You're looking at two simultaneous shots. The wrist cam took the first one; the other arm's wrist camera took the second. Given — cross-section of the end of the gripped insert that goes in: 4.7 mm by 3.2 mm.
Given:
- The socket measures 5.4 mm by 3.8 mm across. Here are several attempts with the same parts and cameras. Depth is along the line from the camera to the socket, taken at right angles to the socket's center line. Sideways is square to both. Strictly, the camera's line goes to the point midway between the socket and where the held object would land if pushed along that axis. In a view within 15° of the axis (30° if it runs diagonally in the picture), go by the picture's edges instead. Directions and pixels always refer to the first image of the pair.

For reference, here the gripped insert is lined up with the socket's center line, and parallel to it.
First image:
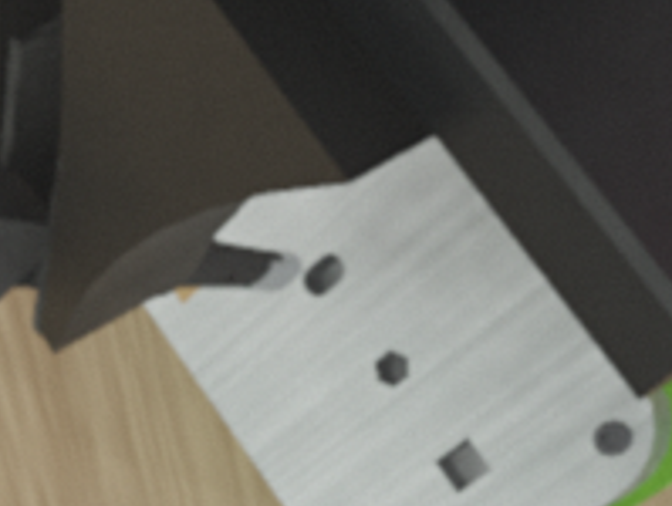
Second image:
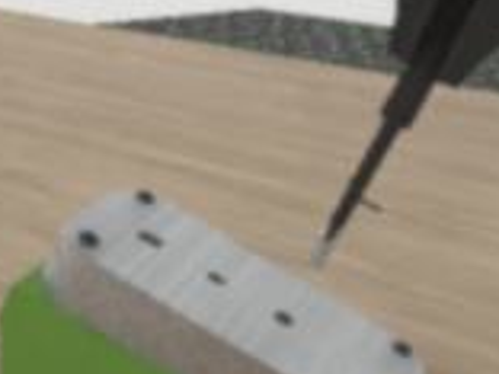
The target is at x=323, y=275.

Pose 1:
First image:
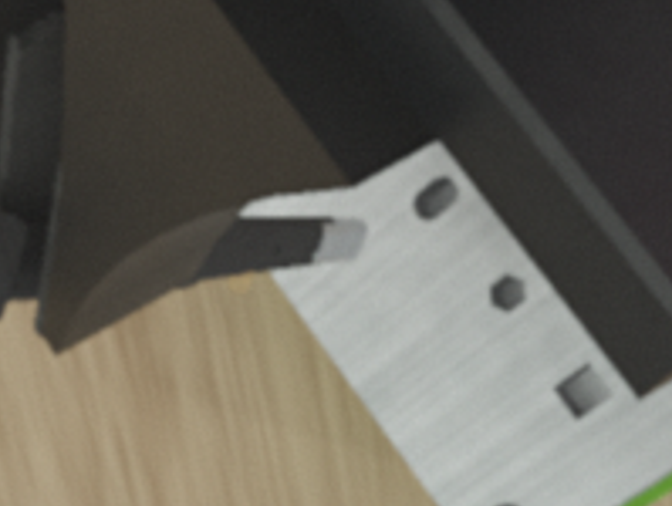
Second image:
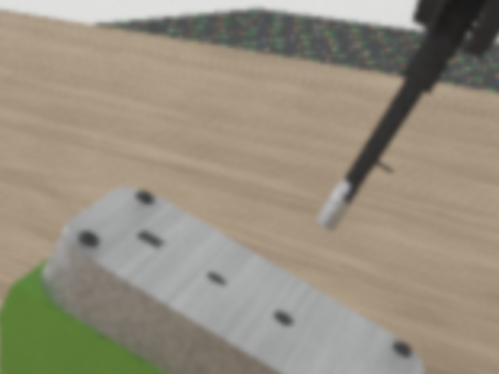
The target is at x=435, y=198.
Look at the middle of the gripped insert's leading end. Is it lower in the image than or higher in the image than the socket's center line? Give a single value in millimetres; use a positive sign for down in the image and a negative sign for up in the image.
6.1

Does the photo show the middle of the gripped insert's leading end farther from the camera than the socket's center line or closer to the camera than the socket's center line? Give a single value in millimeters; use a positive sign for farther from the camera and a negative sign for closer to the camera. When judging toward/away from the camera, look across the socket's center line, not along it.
2.2

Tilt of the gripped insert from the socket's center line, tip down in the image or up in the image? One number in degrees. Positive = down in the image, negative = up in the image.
-7

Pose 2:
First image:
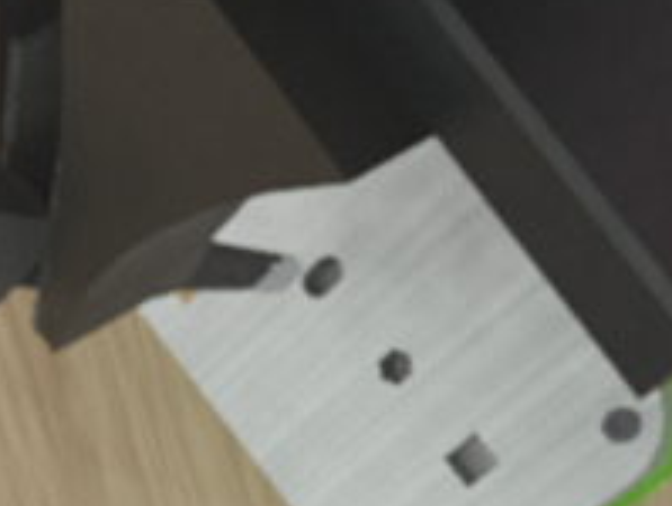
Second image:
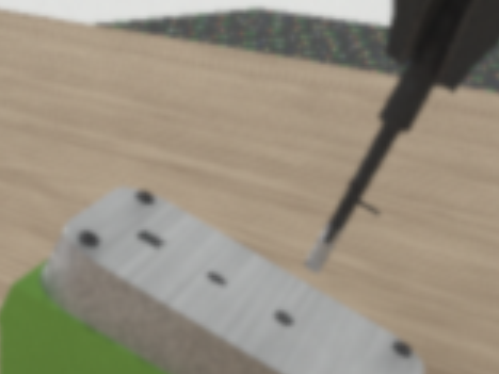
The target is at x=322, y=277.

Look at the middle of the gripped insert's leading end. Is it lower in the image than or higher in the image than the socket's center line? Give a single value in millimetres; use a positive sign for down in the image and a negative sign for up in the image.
0.0

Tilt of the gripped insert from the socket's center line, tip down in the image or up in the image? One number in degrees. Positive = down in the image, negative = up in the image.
0

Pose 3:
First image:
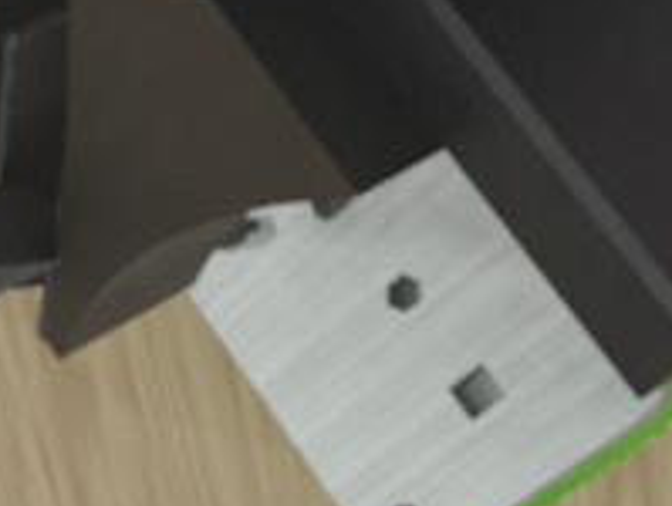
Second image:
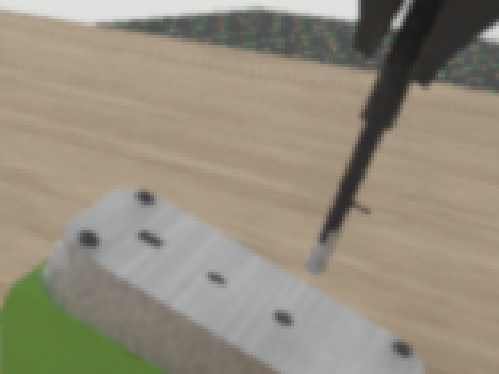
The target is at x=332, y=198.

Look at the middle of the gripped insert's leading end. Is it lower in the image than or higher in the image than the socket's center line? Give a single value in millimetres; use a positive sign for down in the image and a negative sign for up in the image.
5.1

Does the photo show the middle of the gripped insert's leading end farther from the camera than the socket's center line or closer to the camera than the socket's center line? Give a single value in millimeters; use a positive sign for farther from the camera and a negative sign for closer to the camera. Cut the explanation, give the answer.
4.6

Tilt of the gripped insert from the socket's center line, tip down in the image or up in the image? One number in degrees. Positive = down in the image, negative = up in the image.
-4

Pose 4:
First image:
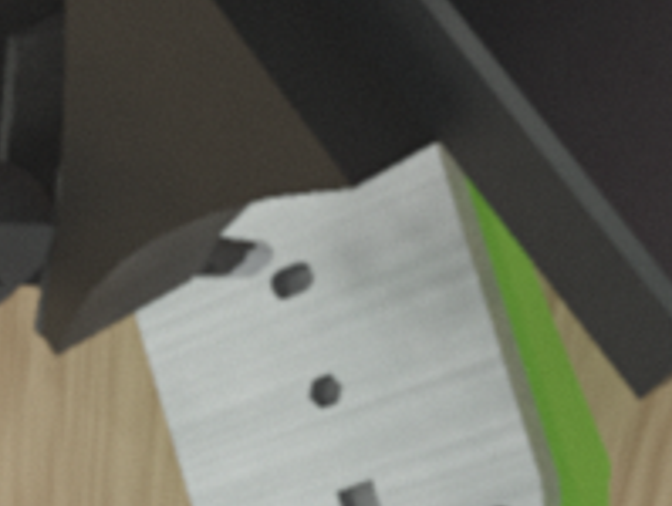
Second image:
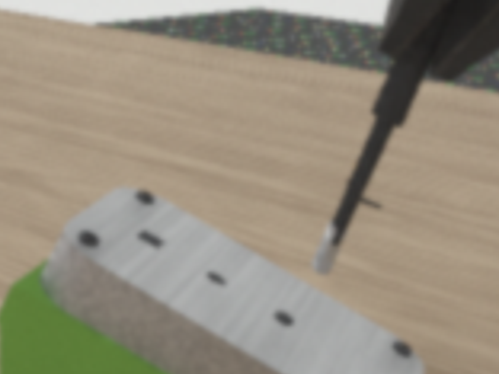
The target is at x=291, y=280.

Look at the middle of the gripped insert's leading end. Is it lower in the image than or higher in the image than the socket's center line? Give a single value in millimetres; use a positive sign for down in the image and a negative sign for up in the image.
-1.2

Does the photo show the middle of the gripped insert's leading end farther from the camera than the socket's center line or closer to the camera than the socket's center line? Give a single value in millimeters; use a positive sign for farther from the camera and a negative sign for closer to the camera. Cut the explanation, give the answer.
0.6

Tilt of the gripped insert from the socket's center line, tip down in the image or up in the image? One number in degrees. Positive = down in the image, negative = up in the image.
-4

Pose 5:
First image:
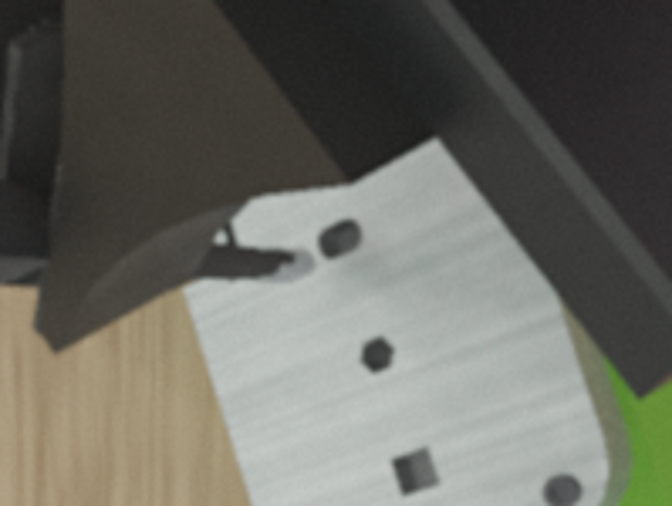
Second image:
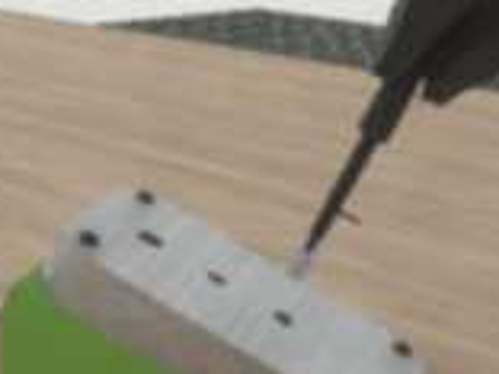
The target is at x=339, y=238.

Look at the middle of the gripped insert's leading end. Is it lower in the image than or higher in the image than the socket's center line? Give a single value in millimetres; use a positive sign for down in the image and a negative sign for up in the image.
3.4

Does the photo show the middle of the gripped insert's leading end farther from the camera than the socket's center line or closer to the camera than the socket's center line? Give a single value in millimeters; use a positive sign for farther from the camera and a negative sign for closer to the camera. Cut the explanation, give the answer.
1.7

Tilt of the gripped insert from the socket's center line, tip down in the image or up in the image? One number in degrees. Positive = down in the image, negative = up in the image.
0
